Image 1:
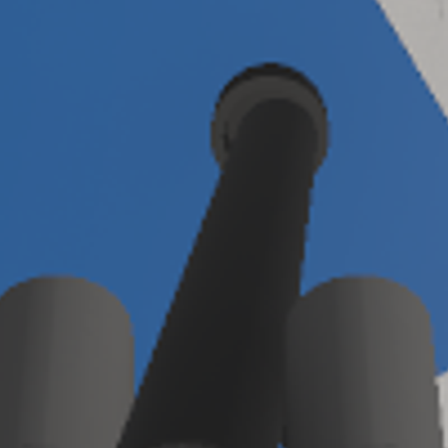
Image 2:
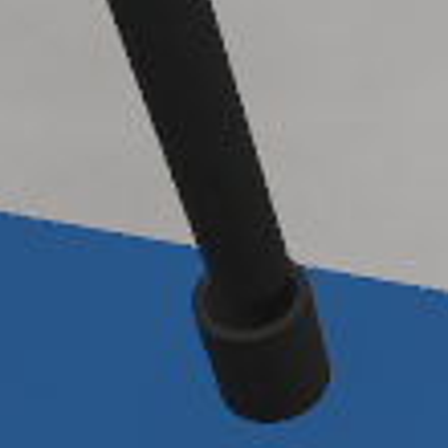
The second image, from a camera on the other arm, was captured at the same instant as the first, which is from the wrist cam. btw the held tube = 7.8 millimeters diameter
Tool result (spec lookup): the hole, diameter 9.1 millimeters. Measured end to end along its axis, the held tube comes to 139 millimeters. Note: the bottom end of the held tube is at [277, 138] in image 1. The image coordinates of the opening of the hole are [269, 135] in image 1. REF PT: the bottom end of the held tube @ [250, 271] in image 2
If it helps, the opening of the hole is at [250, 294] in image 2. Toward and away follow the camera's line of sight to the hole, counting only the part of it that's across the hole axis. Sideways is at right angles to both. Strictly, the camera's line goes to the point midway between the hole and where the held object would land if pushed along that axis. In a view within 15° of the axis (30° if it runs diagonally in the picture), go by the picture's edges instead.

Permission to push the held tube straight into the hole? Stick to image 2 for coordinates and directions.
Not yet. Move the held tube 0.6 mm to the left. Then push it straight in.
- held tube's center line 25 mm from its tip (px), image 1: [268, 174]
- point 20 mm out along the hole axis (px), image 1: [269, 162]
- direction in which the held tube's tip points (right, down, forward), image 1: [0.06, -0.14, 0.99]
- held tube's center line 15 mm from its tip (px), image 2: [214, 165]
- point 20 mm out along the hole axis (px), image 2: [207, 150]
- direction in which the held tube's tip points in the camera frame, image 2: [0.04, 0.63, 0.78]
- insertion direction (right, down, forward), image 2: [0.02, 0.65, 0.76]
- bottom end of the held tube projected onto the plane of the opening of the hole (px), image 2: [255, 290]
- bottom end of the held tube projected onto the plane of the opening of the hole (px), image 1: [277, 135]
